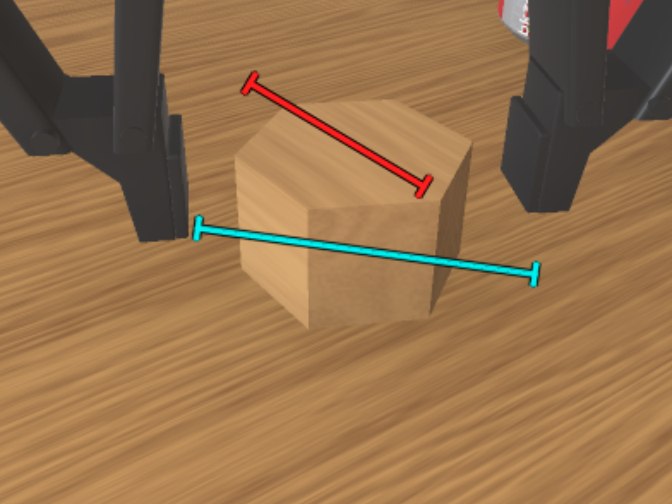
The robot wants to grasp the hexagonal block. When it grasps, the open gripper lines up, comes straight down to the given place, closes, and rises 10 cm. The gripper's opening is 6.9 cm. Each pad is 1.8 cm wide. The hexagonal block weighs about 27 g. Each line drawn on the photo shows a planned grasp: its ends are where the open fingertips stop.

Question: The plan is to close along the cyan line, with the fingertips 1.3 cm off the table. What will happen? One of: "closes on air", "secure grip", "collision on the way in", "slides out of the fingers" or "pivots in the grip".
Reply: secure grip
